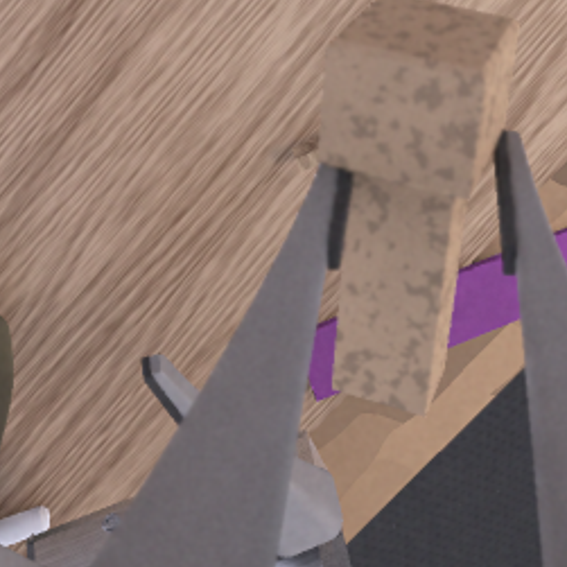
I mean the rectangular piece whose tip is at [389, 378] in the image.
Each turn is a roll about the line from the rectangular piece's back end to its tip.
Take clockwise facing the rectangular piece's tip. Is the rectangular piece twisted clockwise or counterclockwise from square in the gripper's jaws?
Counterclockwise
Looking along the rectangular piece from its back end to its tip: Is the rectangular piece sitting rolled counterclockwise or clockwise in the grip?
Clockwise
